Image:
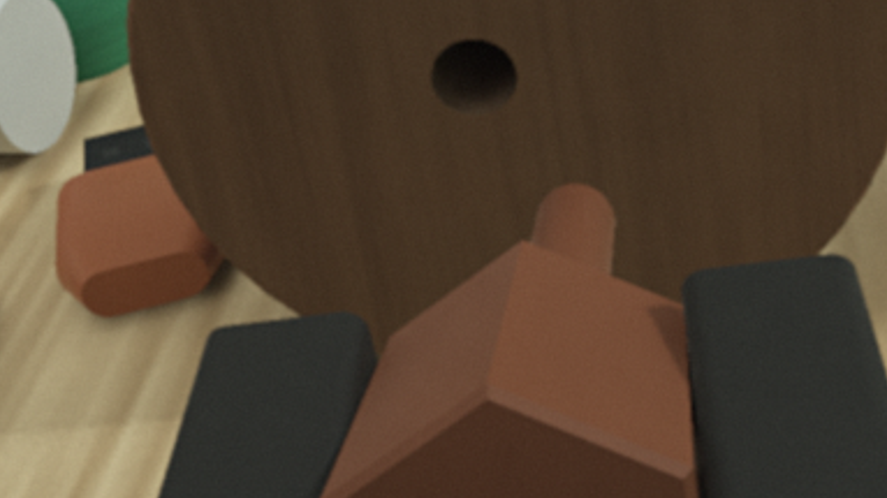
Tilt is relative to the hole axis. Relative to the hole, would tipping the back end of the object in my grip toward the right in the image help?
Yes
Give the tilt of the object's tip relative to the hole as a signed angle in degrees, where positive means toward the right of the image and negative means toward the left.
+4°
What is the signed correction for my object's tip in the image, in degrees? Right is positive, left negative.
-4°
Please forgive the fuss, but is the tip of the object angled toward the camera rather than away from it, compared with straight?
No
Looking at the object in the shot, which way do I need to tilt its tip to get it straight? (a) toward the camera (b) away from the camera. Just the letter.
a
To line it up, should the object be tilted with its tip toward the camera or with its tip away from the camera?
Tilt it 15° with its tip toward the camera.
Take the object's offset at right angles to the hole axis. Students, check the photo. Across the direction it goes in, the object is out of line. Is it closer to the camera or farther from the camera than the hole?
Farther
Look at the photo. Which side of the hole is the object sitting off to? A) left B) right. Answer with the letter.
B
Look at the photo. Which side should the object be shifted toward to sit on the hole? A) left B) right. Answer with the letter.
A
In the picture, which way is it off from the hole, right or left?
right
